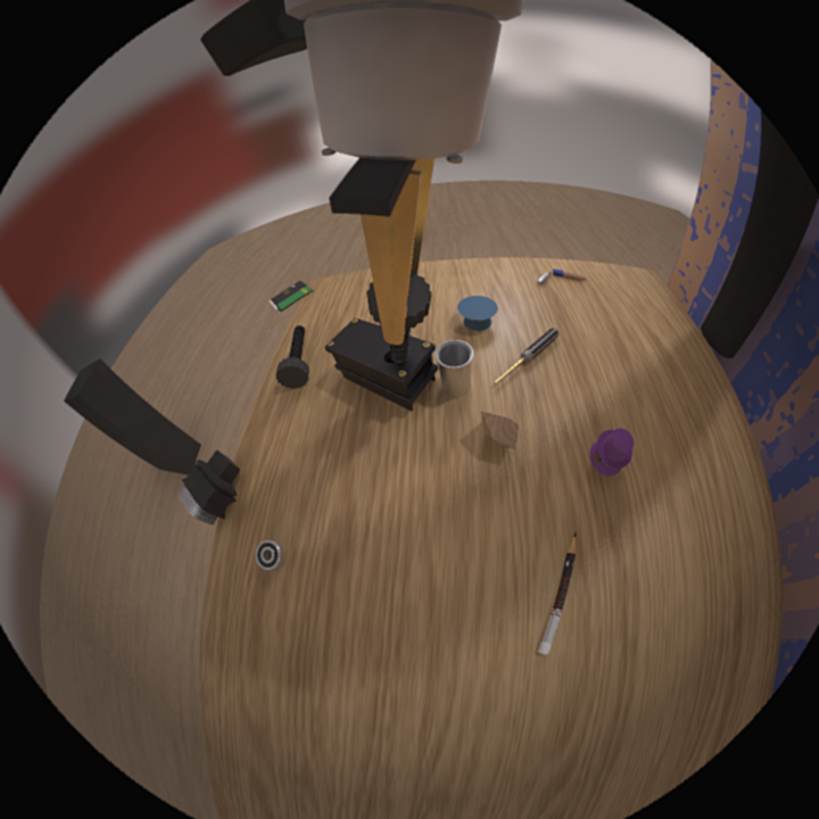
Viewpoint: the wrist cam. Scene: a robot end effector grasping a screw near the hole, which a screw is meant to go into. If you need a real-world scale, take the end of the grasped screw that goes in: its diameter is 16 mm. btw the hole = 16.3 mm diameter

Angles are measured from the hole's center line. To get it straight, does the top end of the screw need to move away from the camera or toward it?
Away
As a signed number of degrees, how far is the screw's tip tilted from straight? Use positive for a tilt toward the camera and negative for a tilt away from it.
-20.1°
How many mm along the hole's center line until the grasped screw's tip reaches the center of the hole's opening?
3.2 mm
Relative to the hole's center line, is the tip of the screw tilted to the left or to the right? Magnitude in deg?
6.2 degrees left
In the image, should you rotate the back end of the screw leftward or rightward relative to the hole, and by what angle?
Leftward, 6.2°
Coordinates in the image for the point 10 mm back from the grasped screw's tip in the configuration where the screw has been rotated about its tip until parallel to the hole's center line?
(397, 346)
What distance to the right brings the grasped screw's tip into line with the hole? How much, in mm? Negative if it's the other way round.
-6.0
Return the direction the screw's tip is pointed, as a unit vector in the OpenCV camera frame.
[-0.03, 0.26, 0.96]
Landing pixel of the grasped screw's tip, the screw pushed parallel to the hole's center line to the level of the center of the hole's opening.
(400, 357)
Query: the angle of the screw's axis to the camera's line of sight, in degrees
26.1
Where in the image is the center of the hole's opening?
(392, 356)
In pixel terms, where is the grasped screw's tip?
(399, 355)
